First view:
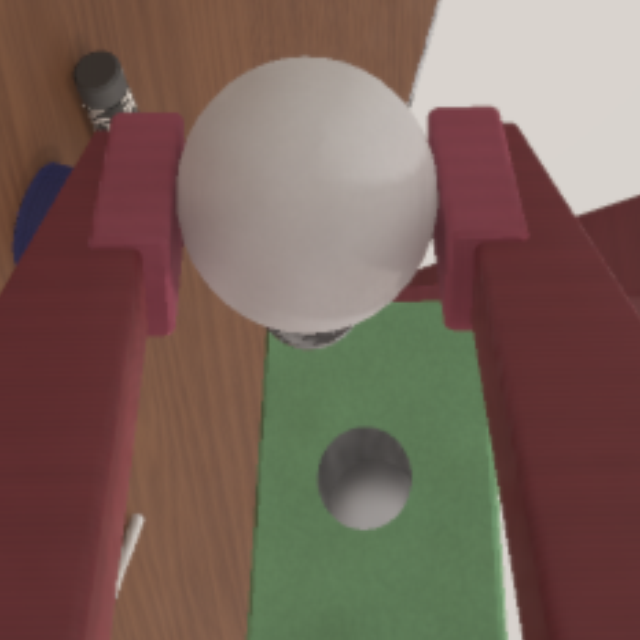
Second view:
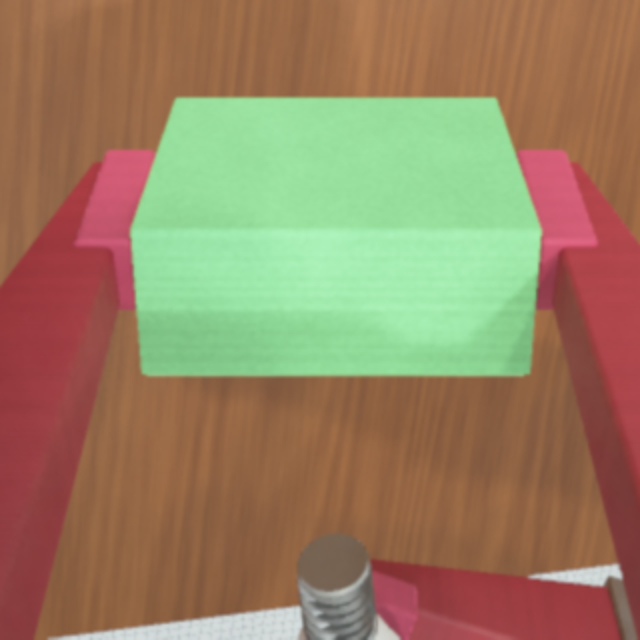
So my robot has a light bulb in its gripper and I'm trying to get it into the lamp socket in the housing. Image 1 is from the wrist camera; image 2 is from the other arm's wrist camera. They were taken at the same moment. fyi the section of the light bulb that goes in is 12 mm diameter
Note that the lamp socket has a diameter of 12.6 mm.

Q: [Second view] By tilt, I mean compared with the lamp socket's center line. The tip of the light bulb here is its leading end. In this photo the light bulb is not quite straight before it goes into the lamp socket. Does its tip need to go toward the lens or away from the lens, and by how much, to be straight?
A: Toward the lens, 8°

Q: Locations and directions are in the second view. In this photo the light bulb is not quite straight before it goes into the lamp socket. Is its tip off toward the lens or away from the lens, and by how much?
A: Away from the lens, 8°
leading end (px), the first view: [309, 294]
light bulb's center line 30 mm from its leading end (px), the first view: [306, 173]
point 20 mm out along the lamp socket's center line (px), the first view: [346, 417]
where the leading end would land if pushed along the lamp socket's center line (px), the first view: [363, 471]
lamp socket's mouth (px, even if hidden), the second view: [337, 285]
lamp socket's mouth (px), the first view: [364, 476]
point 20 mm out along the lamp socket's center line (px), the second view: [337, 400]
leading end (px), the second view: [333, 561]

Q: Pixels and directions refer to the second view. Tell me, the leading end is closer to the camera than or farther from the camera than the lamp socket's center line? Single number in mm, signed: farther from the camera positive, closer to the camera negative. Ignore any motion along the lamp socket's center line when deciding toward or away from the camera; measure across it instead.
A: 0

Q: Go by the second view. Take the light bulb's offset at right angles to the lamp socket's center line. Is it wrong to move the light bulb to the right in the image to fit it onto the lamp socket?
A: No
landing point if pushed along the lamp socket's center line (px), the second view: [332, 284]

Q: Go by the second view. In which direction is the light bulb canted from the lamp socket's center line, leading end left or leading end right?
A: left
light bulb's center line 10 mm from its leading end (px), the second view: [339, 616]

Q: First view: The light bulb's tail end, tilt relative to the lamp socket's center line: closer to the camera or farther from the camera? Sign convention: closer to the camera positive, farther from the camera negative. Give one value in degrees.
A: 8

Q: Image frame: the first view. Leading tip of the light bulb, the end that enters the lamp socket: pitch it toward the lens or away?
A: Toward the lens
